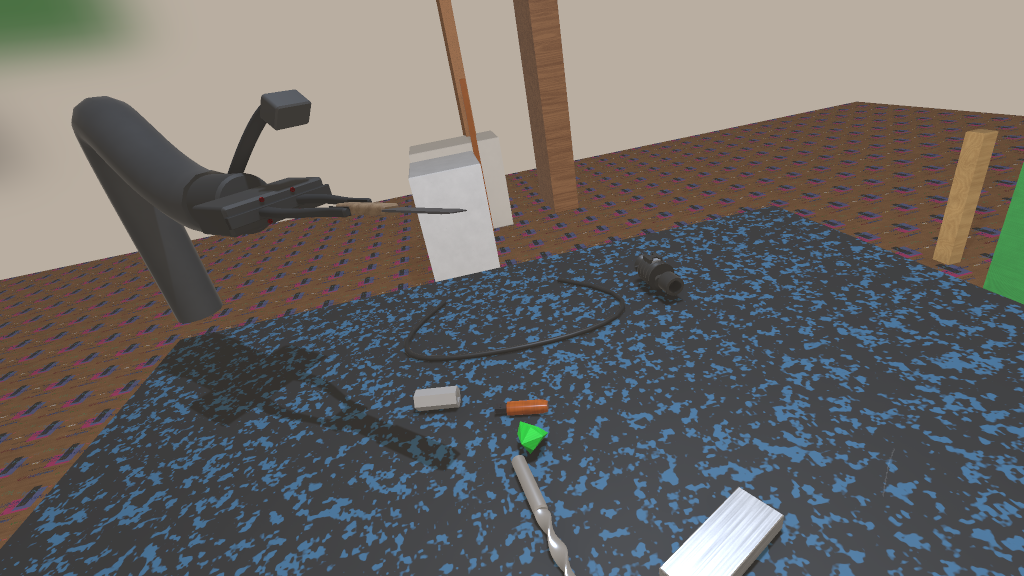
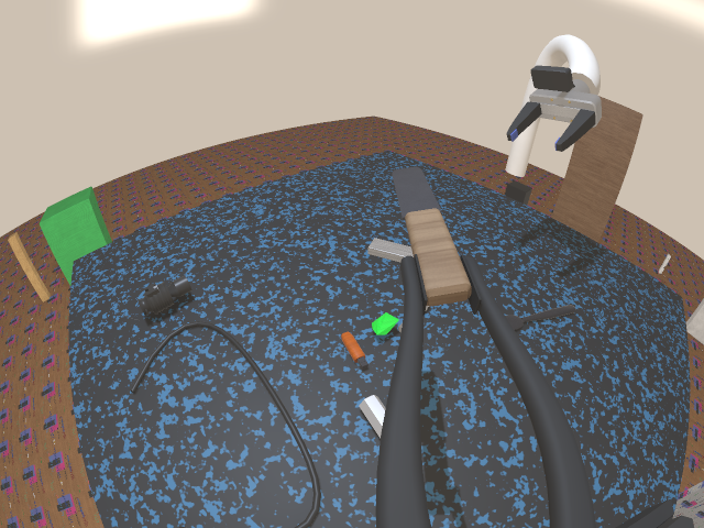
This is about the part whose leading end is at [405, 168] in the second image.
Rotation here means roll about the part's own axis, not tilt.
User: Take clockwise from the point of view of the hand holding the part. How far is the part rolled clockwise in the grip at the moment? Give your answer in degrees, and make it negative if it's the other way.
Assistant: -12.3

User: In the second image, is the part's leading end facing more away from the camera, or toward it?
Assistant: away

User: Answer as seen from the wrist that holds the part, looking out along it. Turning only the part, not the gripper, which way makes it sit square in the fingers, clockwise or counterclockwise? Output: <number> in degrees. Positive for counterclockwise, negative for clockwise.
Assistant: -12.3
